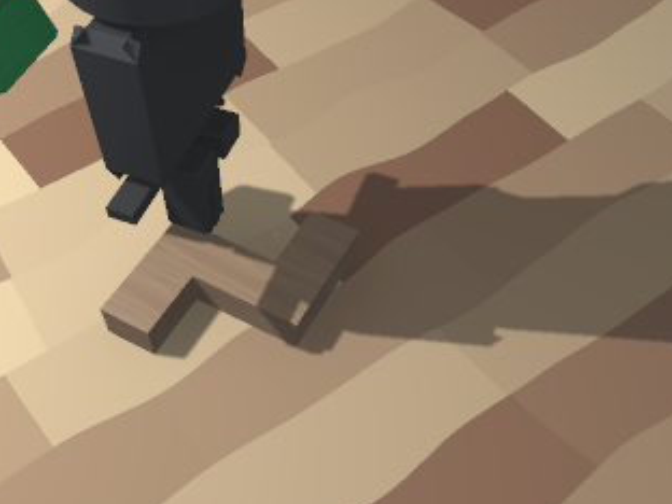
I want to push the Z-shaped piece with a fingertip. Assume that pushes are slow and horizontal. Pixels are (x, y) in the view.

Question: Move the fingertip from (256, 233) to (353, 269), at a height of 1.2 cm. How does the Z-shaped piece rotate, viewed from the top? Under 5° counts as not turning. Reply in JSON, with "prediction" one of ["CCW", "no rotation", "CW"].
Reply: {"prediction": "CW"}
